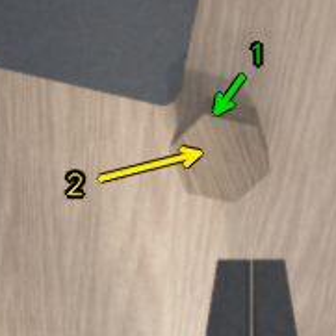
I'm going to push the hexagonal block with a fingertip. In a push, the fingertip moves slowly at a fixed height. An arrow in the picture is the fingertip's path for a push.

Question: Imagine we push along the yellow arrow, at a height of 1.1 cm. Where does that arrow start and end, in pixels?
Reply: From (101, 178) to (198, 153)

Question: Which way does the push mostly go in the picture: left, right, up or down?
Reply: right

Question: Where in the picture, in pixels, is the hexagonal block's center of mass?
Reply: (221, 149)

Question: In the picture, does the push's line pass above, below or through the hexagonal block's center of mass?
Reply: Through it

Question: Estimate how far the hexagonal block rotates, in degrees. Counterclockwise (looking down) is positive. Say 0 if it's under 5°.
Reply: 0
